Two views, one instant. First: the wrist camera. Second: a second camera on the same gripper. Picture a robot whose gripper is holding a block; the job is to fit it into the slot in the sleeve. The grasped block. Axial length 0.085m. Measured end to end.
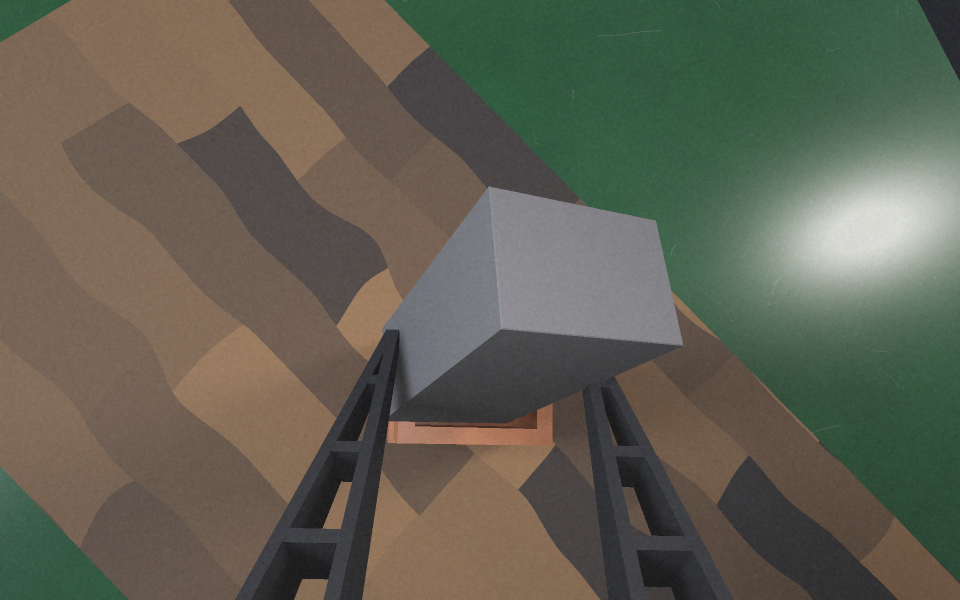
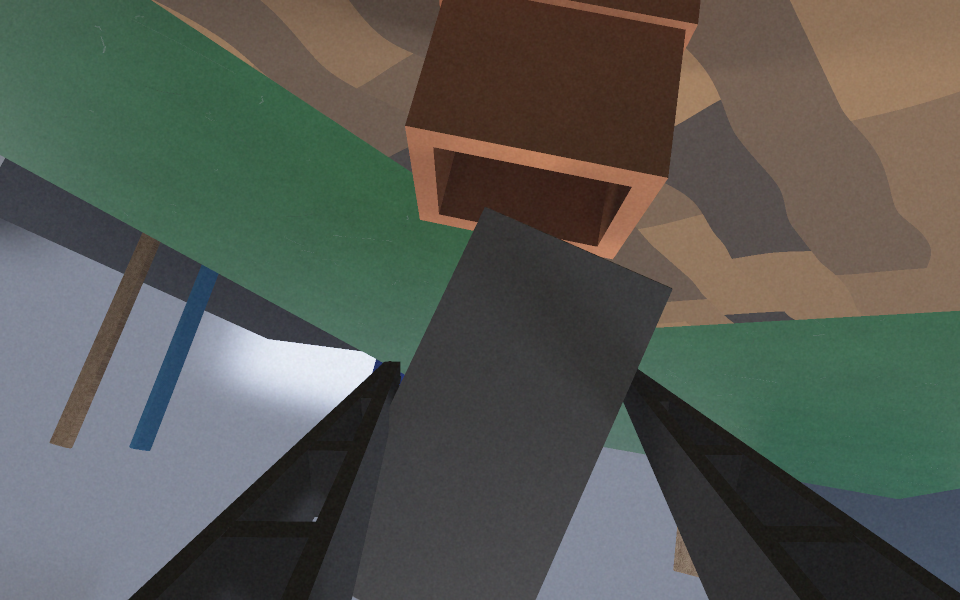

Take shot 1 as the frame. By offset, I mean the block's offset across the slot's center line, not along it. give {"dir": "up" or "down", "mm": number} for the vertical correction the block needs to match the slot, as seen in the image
{"dir": "down", "mm": 1.2}
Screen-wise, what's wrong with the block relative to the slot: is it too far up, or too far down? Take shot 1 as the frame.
It's too far up on the screen.
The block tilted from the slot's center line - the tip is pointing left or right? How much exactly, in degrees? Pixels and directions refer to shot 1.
13° left
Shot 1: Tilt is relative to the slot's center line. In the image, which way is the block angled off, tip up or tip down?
Tip down
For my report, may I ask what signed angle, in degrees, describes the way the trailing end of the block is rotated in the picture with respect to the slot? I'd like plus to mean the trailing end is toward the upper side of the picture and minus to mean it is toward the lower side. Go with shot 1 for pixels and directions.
+12°
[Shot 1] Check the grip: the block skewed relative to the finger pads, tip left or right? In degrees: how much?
24° left
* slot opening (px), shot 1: (478, 382)
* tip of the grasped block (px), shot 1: (445, 376)
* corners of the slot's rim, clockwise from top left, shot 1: (419, 335), (537, 341), (537, 429), (414, 426)
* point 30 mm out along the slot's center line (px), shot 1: (495, 377)
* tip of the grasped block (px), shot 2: (569, 260)
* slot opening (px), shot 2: (523, 202)
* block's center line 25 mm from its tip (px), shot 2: (526, 354)
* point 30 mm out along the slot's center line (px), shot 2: (500, 315)
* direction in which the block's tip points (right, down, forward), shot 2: [0.43, -0.90, 0.08]
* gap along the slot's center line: 12.6 mm
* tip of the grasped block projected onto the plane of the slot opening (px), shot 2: (577, 214)
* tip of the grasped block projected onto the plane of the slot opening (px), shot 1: (440, 378)
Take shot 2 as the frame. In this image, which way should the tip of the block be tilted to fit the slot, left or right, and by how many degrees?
Left, 14 degrees
